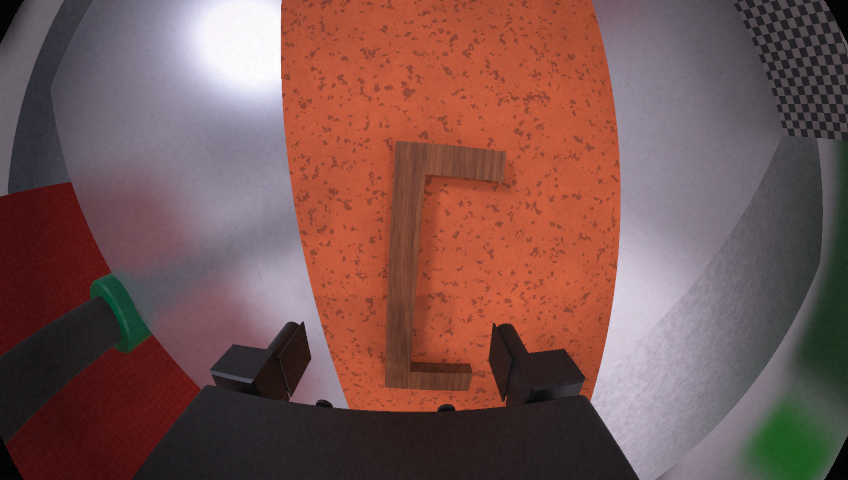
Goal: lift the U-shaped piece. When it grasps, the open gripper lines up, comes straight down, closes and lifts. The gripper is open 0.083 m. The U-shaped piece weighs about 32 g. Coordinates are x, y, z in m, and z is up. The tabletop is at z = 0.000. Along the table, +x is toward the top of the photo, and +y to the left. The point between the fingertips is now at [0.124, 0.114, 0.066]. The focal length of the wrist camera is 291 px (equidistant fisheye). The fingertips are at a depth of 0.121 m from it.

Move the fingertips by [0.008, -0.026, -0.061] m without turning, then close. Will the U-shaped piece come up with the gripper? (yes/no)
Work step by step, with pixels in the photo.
Open fingertips: [377, 277] and [508, 276]
Their height above the table: 0.005 m
Way in: clear.
The fingers overlap it by 0.007 m from their tips.
Width at the pads: 0.017 m
Once gripped, the pads press on it head-on.
Weight: about 32 g
Center of mass: [419, 282], 0.011 m horizontally from the middle of where it's gripped
The pads can hold that.
Answer: yes

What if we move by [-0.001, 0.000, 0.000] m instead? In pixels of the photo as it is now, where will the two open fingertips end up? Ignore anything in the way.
[308, 342] and [490, 344]

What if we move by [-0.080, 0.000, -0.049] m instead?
[349, 393] and [464, 394]

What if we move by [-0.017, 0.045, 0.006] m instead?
[234, 365] and [390, 383]

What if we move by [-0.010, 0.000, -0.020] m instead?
[323, 335] and [480, 337]

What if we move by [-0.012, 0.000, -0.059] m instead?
[340, 307] and [468, 307]

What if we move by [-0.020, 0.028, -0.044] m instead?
[295, 326] and [426, 331]
